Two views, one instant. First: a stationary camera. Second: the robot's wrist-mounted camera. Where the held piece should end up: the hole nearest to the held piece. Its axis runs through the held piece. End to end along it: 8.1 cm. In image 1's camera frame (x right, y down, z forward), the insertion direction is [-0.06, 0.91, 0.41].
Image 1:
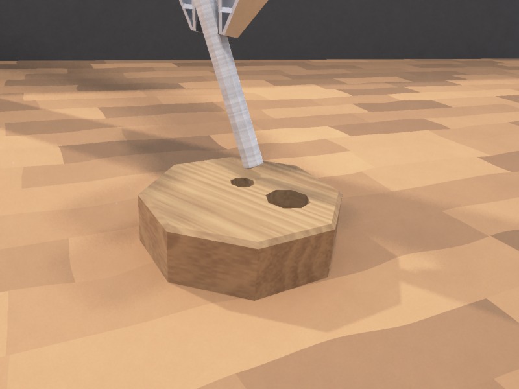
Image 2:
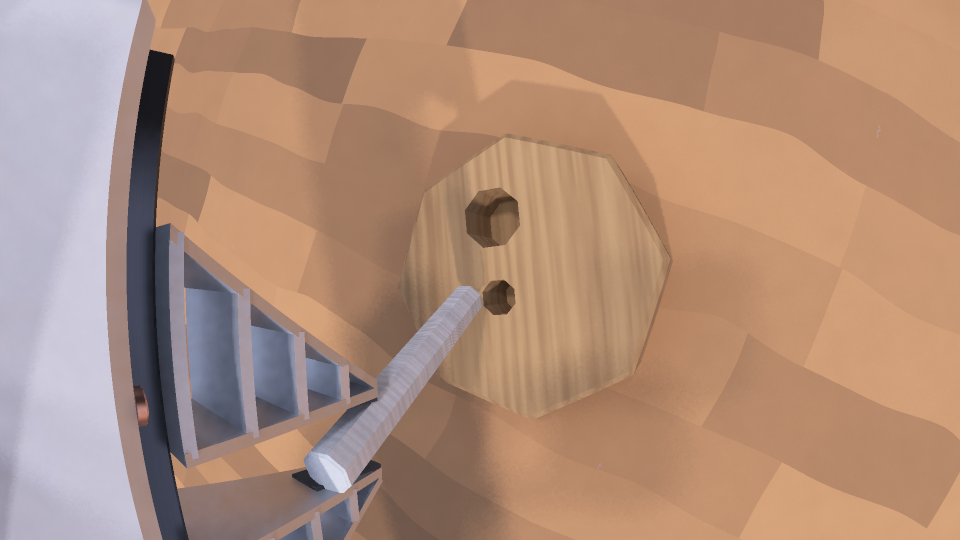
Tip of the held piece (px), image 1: x=253, y=165
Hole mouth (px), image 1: x=242, y=182
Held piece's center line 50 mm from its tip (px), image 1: x=223, y=62
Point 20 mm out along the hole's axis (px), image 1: x=244, y=142
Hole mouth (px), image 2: x=498, y=297
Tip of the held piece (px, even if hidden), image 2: x=467, y=299
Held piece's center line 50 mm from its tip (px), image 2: x=396, y=386
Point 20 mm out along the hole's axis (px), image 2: x=471, y=300
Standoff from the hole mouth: 0.006 m
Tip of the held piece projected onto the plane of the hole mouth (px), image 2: x=476, y=298
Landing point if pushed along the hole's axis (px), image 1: x=253, y=177
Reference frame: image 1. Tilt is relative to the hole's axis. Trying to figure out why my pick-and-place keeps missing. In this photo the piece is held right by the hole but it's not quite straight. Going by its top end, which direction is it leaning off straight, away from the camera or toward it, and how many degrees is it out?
Away from the camera, 10°
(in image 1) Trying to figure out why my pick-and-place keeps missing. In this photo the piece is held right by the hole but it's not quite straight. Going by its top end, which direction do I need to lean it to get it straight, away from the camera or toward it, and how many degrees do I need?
Toward the camera, 10°
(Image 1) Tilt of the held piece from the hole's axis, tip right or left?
Right
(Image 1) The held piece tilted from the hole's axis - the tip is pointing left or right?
Right
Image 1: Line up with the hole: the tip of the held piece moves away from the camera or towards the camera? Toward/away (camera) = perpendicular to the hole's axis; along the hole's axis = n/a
Towards
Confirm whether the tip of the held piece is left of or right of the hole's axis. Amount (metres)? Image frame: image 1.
Right, 0.005 m
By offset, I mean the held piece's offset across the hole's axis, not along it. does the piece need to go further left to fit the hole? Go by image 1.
yes
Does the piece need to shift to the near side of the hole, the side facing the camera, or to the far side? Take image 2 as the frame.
near
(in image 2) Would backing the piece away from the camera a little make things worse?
Yes
